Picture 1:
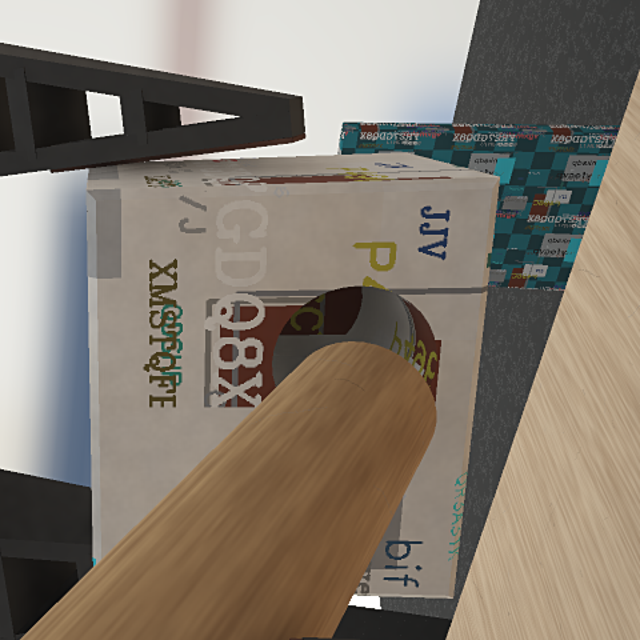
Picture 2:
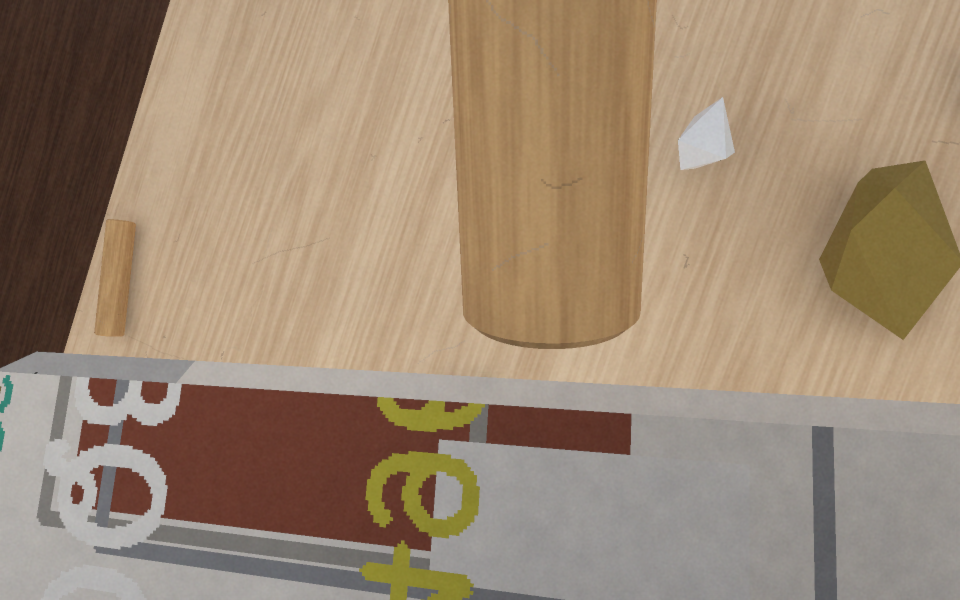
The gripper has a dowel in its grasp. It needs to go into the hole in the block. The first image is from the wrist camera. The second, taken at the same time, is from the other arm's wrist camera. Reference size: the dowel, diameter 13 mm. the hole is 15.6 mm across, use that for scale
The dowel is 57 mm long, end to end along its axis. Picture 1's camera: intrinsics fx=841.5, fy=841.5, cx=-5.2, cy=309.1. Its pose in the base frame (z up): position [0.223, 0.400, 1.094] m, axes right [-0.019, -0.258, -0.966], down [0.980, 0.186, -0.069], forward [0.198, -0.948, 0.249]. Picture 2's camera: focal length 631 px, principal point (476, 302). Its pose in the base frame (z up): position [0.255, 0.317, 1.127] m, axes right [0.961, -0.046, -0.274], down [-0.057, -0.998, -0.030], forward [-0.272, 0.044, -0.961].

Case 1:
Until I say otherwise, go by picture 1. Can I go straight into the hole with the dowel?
Not yet. Tilt the dowel's back end 29° to the right and 2° toward the top of the picture, pivoting on its tip. Shift the dowel 2 mm toward the top of the picture. Then slide it straight in.
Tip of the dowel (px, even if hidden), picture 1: (360, 405)
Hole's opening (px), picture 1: (353, 362)
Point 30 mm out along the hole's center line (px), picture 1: (484, 513)
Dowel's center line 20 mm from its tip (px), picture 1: (293, 496)
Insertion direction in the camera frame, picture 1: [0.12, -0.27, 0.96]
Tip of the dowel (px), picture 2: (550, 318)
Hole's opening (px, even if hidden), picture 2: (516, 392)
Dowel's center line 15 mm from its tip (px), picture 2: (550, 108)
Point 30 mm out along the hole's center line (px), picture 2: (536, 27)
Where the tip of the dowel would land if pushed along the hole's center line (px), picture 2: (546, 394)
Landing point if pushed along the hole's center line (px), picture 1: (344, 384)
